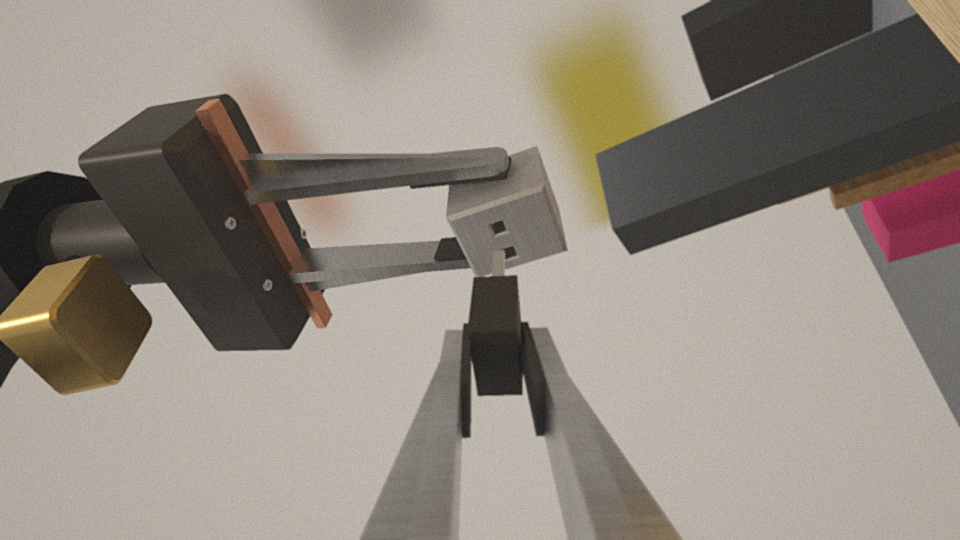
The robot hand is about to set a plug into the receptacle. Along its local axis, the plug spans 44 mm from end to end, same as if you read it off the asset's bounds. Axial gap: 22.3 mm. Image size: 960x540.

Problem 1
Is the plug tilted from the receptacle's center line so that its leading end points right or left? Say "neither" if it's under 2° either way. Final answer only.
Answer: Right

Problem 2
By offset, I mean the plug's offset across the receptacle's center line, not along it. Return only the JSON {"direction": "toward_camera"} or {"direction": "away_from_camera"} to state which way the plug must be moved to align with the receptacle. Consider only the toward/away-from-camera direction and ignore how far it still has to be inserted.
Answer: {"direction": "away_from_camera"}

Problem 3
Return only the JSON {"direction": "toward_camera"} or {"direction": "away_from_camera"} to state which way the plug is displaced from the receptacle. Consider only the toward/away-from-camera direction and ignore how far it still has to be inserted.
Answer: {"direction": "toward_camera"}

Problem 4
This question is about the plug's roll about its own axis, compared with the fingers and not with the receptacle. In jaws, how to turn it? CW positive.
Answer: +5°

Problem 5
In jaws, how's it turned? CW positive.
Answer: -5°

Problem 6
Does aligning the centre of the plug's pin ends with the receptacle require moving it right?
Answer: Yes

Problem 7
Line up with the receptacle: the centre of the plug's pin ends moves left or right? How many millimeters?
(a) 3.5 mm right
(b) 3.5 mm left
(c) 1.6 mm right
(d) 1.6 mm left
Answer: c

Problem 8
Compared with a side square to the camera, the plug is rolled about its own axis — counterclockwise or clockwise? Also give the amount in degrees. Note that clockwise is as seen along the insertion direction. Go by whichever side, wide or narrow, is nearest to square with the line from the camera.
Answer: Counterclockwise, 7°

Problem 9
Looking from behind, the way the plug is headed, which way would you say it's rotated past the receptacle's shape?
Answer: Clockwise.

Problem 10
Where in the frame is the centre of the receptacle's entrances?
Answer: (504, 241)

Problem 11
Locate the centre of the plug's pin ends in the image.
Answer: (500, 269)

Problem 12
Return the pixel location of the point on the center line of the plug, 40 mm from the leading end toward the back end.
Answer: (496, 354)

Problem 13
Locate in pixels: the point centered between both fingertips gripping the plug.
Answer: (495, 344)

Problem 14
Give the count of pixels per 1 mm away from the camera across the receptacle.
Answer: 2.2

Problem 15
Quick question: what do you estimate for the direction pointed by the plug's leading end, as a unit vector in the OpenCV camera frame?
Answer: [0.07, -0.59, 0.80]

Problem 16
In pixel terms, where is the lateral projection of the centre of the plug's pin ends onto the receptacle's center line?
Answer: (506, 278)

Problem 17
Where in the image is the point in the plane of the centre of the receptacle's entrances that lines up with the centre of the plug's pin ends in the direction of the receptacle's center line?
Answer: (499, 233)
